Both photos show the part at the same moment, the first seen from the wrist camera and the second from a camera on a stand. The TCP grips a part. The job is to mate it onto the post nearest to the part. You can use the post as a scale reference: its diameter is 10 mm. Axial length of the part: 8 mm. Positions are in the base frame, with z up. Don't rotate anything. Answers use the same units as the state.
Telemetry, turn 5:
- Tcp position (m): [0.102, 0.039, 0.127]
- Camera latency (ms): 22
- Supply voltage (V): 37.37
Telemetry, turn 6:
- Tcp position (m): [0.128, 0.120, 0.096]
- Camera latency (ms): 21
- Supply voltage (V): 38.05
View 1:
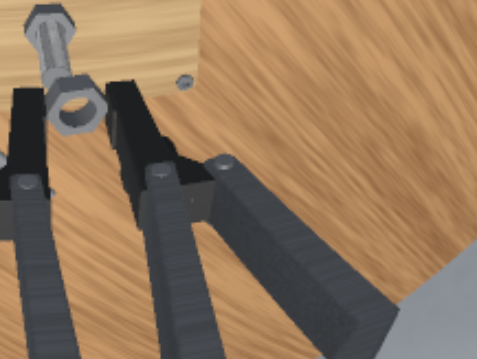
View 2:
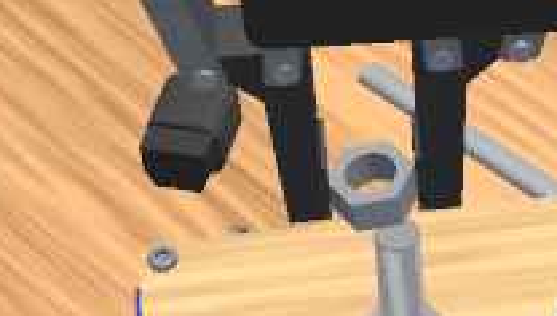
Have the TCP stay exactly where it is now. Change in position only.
[0.000, 0.000, 0.000]

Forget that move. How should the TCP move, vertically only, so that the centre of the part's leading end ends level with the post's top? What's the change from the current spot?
[0.000, 0.000, -0.011]
